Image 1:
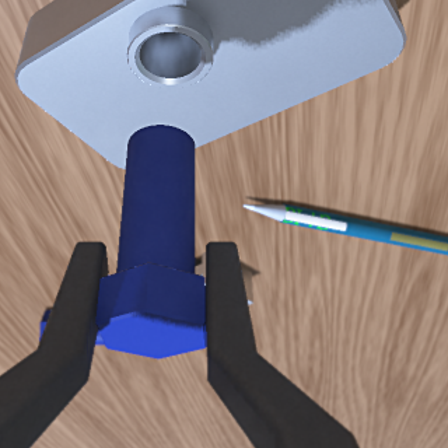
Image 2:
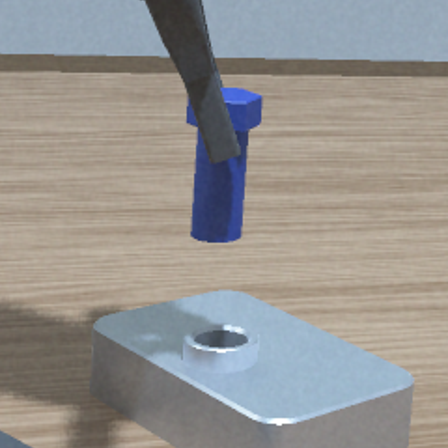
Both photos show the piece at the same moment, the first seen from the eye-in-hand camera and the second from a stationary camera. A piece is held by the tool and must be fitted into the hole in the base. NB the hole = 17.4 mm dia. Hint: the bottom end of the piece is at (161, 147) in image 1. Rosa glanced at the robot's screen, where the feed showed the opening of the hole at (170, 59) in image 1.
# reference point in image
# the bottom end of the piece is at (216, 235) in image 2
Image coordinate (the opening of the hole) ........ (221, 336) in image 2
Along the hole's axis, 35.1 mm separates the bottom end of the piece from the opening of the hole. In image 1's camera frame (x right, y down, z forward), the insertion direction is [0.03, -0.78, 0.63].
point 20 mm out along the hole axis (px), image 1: (168, 112)
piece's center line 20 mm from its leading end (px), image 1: (158, 217)
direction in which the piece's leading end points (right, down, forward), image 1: [0.03, -0.78, 0.63]
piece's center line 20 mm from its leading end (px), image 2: (220, 175)
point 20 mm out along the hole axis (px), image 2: (225, 278)
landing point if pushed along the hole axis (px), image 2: (209, 337)
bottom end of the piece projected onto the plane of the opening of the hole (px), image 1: (165, 48)

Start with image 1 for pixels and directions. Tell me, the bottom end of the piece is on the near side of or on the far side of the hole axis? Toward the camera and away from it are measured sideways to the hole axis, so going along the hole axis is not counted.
near side

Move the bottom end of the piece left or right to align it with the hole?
right

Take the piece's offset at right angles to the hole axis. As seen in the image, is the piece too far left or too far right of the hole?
Too far left

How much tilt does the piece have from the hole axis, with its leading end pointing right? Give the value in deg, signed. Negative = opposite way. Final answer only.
0

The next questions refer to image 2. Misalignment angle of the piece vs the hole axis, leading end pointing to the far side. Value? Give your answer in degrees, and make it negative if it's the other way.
0
